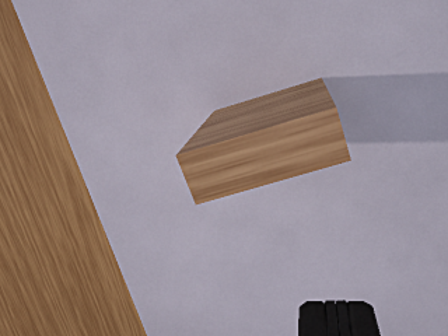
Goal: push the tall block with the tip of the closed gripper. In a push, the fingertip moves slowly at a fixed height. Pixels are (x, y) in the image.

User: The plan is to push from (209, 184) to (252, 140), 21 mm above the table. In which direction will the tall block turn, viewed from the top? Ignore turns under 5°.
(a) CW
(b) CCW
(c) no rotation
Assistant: a
